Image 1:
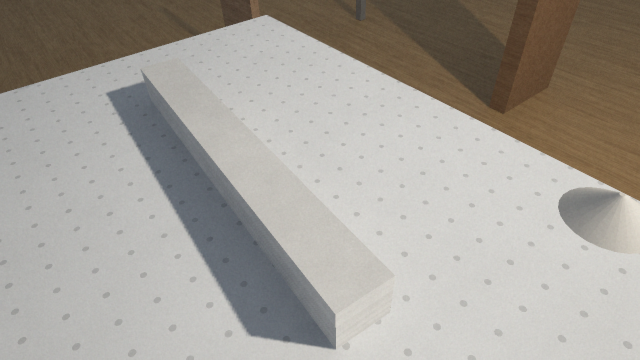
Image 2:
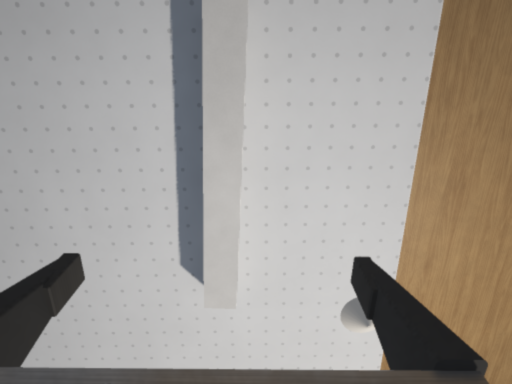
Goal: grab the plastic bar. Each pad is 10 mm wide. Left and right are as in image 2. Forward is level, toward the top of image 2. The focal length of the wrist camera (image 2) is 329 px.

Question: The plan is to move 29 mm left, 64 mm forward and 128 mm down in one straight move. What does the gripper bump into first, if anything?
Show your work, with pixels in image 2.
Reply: Path of the gripper's tip: (218, 267) to (190, 80)
Height above the table: 152 mm to 23 mm
Nothing is in the way.
Answer: Nothing
